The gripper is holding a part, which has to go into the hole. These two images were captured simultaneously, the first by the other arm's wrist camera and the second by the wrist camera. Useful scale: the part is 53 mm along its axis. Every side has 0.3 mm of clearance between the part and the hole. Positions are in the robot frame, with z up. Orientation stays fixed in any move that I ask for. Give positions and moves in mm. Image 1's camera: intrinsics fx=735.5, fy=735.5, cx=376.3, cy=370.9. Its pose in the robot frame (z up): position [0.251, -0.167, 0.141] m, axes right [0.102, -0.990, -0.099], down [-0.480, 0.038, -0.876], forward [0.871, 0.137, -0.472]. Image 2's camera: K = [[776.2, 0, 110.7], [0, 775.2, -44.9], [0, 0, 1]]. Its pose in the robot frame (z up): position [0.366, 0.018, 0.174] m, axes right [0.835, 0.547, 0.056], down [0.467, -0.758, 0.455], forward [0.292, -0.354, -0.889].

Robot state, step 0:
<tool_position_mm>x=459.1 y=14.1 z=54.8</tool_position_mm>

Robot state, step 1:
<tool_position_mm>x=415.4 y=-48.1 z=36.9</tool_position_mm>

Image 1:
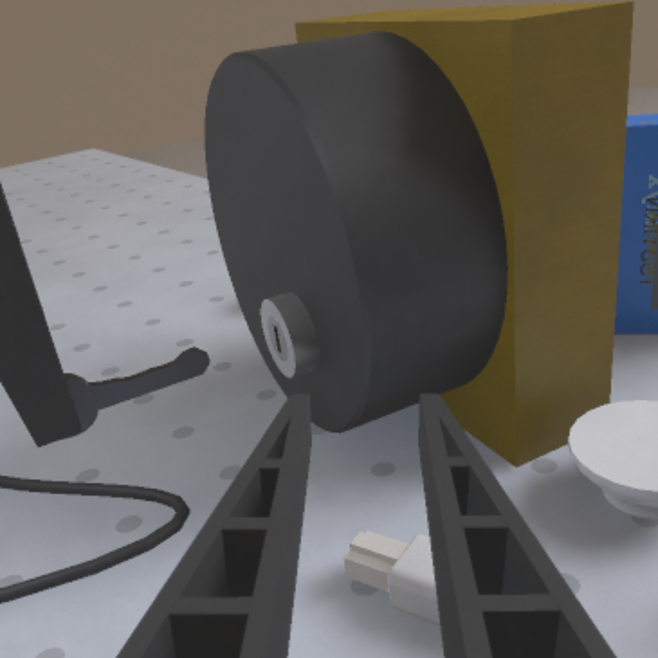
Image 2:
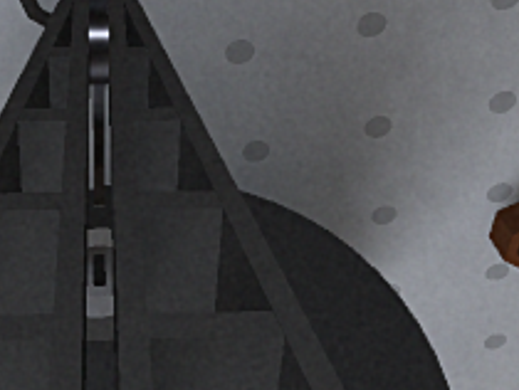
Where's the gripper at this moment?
x=415.4 y=-48.1 z=36.9
